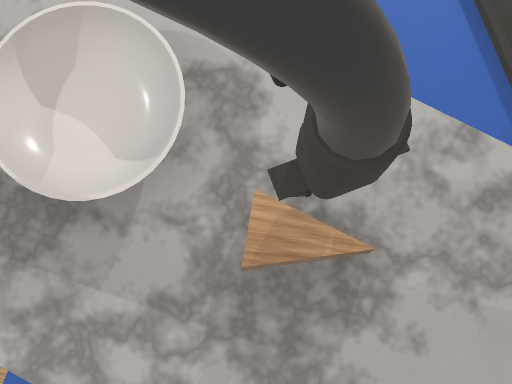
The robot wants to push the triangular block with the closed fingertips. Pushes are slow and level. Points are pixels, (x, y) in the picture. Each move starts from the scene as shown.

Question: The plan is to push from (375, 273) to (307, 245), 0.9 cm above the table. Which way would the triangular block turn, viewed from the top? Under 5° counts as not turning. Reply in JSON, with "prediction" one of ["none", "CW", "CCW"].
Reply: {"prediction": "CCW"}

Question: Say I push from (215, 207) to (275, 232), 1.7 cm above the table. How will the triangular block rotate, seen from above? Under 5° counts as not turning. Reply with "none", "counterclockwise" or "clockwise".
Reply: none

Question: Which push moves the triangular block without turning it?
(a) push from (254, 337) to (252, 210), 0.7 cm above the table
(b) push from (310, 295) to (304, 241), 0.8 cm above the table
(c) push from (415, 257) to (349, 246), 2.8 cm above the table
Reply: (c)

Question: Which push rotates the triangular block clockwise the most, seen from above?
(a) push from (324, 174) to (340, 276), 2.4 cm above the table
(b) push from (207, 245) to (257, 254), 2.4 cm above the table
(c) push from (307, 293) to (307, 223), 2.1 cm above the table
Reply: (a)
